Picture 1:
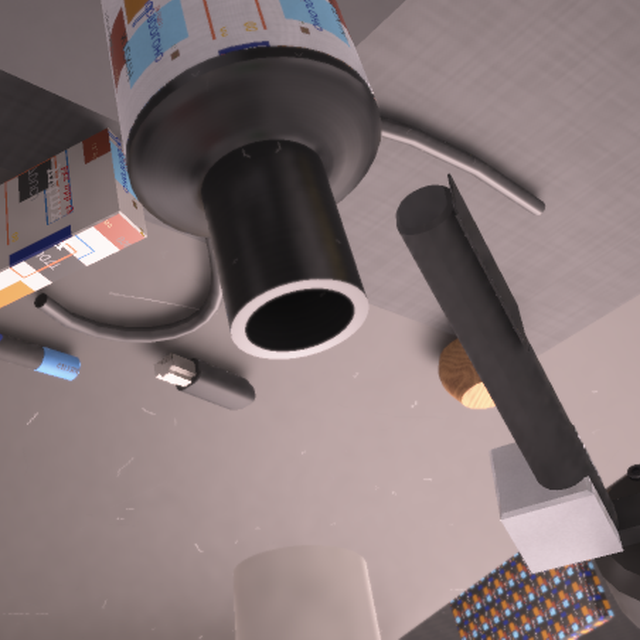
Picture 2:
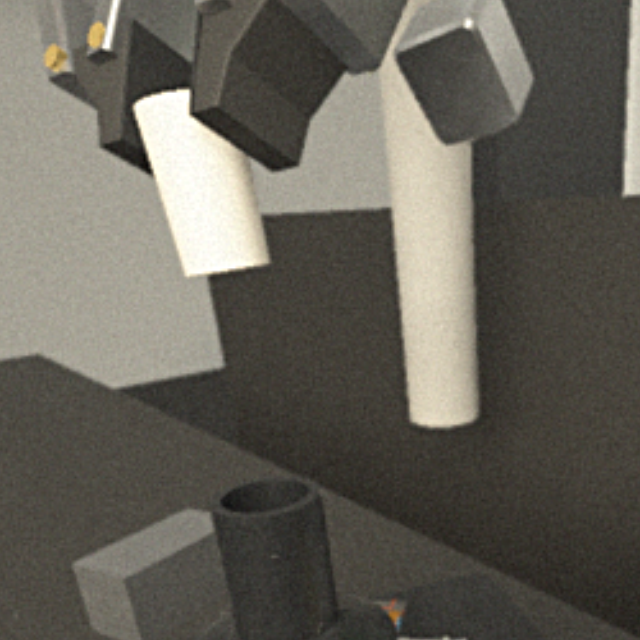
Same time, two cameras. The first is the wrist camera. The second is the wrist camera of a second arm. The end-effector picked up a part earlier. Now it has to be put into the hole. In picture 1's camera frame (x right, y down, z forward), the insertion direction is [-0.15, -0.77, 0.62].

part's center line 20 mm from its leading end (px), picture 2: (202, 164)
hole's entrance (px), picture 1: (299, 321)
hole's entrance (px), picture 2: (265, 495)
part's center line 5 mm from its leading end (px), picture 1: (303, 608)
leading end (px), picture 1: (299, 569)
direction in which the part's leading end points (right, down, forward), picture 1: [-0.04, -0.78, 0.63]
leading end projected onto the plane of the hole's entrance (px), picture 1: (236, 292)
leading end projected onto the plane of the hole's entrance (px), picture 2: (265, 471)
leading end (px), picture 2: (228, 270)
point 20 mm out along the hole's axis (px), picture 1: (328, 426)
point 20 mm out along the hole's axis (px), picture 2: (248, 405)
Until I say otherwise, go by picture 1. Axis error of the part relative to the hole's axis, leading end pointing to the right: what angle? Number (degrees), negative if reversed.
6
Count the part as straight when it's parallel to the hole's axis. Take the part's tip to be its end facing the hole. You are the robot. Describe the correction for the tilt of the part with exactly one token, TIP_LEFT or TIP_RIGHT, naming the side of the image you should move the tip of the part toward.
TIP_LEFT
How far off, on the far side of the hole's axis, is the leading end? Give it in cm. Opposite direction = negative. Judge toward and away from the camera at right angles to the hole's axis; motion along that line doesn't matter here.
-1.3
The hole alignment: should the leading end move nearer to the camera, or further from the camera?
further
